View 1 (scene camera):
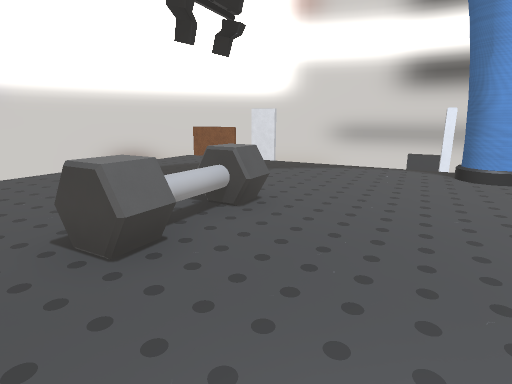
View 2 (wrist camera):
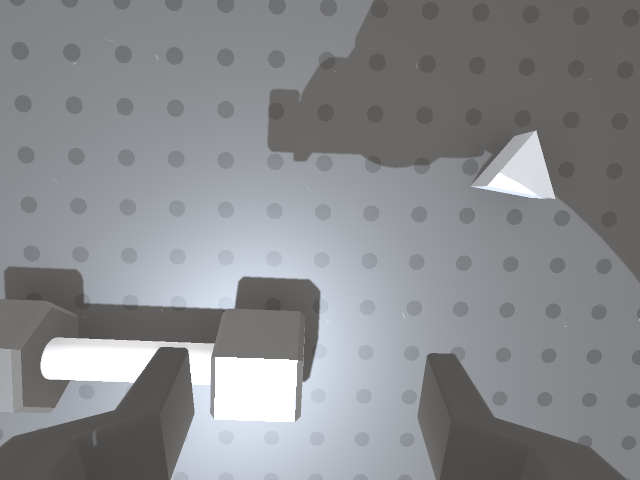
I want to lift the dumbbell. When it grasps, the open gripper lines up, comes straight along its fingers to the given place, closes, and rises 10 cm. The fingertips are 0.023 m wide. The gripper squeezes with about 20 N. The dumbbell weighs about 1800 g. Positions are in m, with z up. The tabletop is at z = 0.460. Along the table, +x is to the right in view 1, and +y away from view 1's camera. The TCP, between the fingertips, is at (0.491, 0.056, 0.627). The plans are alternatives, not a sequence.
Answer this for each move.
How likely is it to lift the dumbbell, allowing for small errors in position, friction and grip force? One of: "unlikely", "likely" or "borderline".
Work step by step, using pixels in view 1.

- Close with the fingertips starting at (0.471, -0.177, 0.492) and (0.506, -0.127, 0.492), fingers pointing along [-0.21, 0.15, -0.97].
Open fingertips: (104, 224) and (189, 201)
Their height above the table: 0.032 m
Way in: clear.
The fingers overlap it by 0.003 m from their tips.
They only catch its edge, so the first finger pushes it aside.
Answer: unlikely

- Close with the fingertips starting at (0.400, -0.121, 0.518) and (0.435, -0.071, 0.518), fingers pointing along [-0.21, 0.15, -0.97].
Open fingertips: (35, 161) and (117, 154)
Their height above the table: 0.058 m
Way in: clear.
Between the pads: nothing. They close 0.013 m to the side of it.
Answer: unlikely
